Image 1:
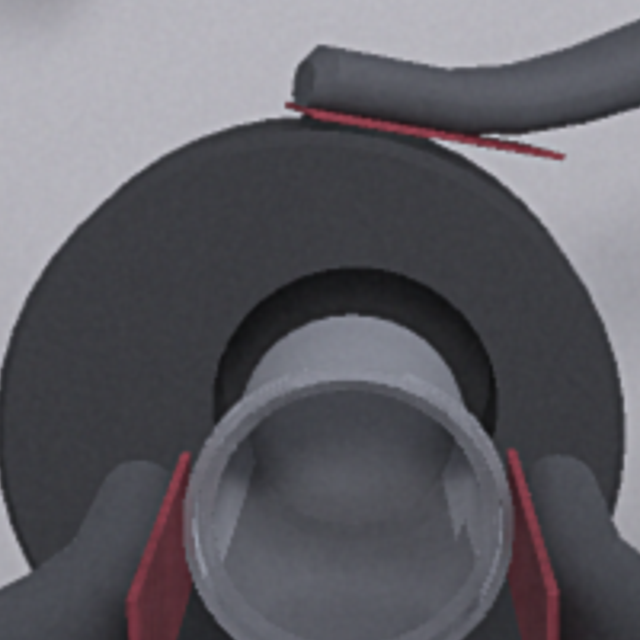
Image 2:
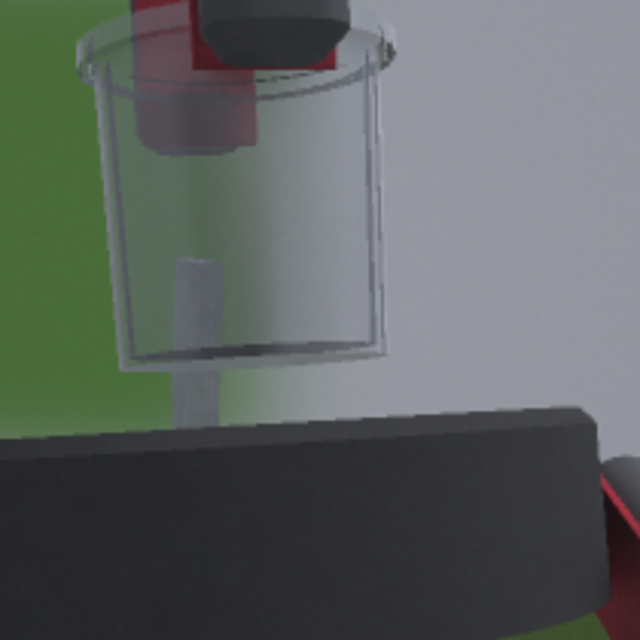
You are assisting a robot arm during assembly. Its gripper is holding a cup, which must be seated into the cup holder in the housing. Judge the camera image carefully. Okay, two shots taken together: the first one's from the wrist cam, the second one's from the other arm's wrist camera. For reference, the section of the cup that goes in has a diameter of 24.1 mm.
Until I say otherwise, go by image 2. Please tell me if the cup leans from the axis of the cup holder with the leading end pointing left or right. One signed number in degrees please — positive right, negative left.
0

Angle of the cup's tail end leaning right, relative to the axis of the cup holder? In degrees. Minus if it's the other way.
0

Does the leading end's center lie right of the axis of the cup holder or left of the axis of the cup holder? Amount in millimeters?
0 mm
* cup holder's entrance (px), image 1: (355, 406)
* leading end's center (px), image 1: (352, 424)
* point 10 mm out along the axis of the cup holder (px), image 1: (354, 435)
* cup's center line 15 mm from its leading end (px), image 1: (350, 472)
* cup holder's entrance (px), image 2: (260, 424)
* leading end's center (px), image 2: (253, 362)
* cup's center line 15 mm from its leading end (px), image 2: (244, 198)
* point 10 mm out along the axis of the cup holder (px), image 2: (254, 313)
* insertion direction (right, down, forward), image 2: [0.06, 0.99, -0.12]
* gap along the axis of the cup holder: 6 mm
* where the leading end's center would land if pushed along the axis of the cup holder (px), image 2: (257, 424)
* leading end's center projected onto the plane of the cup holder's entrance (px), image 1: (352, 408)
